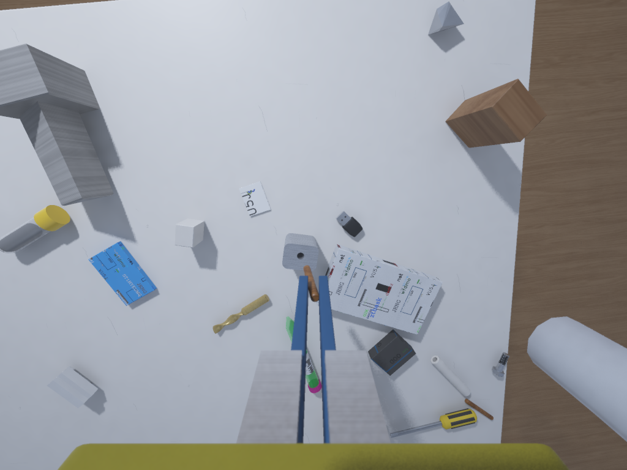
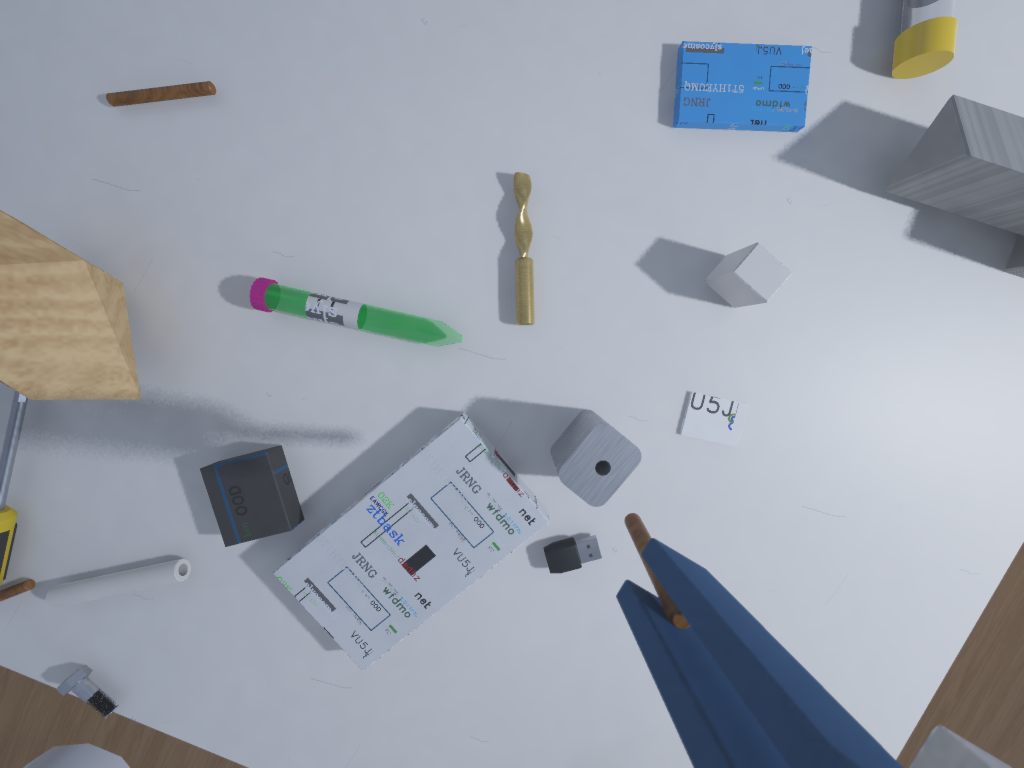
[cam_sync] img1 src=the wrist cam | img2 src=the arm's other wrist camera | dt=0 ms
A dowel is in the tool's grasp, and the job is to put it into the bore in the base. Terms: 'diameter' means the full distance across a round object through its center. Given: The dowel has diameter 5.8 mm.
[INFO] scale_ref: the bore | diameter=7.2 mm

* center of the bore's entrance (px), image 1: (300, 255)
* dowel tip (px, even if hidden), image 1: (306, 268)
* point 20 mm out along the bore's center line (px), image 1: (300, 262)
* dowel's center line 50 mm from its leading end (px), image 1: (314, 296)
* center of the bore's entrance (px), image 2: (603, 468)
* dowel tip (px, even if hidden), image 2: (632, 519)
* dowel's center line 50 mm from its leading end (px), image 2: (678, 611)
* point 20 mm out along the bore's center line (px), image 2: (613, 481)
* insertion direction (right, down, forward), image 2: [0.00, -0.09, 1.00]
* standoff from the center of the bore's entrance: 45.1 mm
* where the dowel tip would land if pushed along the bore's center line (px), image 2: (605, 480)
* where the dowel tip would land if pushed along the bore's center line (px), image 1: (305, 252)

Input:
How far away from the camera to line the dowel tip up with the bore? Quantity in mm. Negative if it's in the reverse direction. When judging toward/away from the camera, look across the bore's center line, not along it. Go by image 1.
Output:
3.8

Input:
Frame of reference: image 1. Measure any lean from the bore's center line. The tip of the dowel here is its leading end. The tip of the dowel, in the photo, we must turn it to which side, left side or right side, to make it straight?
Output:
right

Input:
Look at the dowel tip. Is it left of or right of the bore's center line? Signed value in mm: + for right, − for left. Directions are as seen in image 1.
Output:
4.7

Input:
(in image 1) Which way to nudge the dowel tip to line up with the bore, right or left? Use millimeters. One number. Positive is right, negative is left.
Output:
-4.7

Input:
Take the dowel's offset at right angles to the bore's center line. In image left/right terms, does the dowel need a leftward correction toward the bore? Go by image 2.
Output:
Yes

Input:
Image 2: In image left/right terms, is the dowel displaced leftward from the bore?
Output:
No
